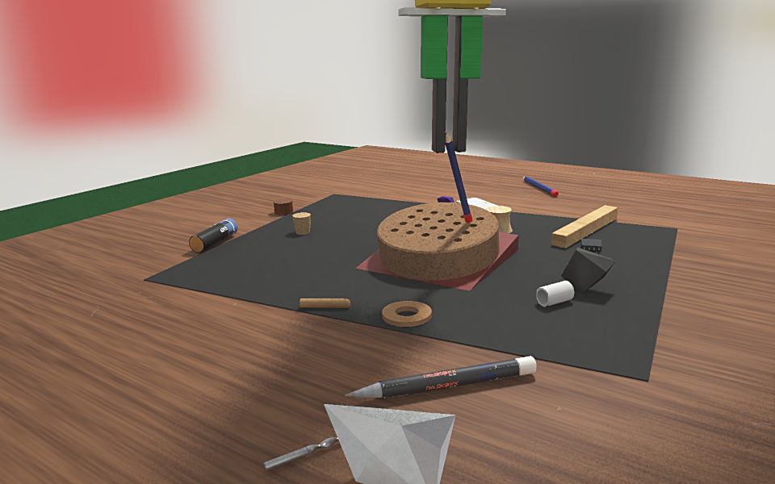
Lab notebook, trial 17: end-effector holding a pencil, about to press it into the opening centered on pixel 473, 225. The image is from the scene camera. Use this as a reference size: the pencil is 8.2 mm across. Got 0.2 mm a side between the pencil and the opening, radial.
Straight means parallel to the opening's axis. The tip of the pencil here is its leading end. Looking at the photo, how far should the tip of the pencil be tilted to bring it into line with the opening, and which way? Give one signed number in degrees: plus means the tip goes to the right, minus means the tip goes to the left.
-9°

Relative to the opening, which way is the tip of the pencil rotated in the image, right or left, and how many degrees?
Right, 9 degrees

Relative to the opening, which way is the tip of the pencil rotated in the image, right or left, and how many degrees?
Right, 9 degrees

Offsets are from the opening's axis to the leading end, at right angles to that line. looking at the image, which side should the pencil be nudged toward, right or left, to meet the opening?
right

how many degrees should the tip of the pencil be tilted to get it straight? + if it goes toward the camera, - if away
+18°

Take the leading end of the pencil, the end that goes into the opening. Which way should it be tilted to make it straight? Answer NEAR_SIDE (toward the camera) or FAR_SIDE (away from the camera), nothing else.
NEAR_SIDE
